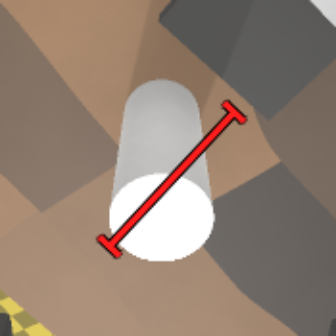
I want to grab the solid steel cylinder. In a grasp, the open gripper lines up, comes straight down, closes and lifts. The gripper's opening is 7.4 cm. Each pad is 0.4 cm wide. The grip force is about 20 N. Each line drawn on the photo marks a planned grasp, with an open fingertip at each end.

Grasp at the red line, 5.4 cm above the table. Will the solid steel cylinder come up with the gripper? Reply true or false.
true
